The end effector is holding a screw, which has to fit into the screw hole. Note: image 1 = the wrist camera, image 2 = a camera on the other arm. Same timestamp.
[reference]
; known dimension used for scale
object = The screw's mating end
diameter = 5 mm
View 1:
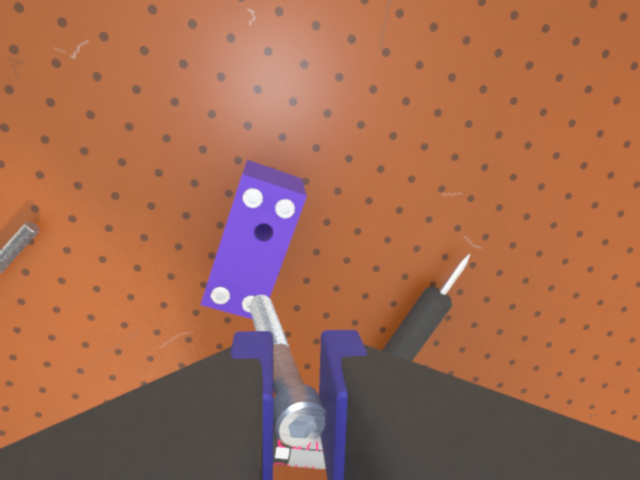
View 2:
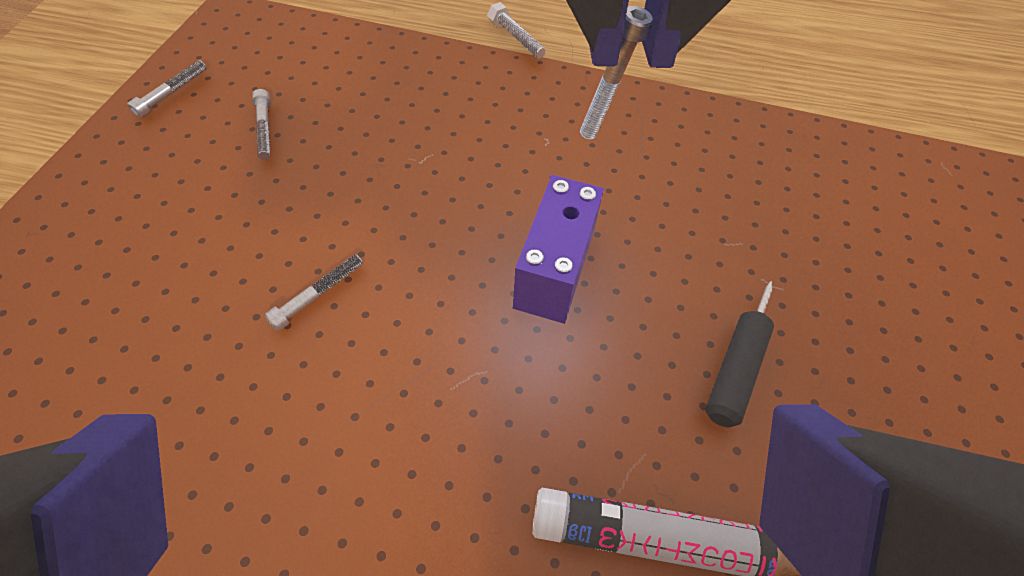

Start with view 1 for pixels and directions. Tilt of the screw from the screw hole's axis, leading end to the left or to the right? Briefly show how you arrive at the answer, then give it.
Leading end at (260,304)
30 mm back along its center line: (290,390)
If it were straight, that would be at (255,393)
The difference has a component of 34.8 px to the right
At about 6.36 px/mm, that's 34.8 / 6.36 = 5.5 mm
Its back end leans asin(5.5 / 30) = 11° that way, so its leading end points to the left
Answer: left
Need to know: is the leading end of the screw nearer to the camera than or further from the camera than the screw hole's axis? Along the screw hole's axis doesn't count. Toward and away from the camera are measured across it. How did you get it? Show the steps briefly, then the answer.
View 1: leading end at (260,304), screw hole at (263,232)
View 2: leading end at (587,133), screw hole at (571,212)
Let g be the gap along the axis, d the offset away from view 1's camera, and s the offset to the right in view 1
s ≈ 0.3 mm
In view 1 it looks 15.7 mm out along the axis: 0.31 g + 0.95 d = 15.7
In view 2 it looks 22.9 mm out along the axis: 0.65 g - 0.75 d + 0.1 s = 22.9
Solving: g = 39.4 mm, d = 3.7 mm
Answer: further
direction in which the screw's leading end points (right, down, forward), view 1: [-0.28, -0.33, 0.90]
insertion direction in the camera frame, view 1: [-0.10, -0.33, 0.94]
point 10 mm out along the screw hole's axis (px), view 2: (574,193)
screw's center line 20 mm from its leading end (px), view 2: (611,77)
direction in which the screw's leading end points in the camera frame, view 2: [-0.21, 0.53, 0.82]
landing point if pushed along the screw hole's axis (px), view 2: (571,220)
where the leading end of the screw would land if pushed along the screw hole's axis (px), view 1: (263,244)
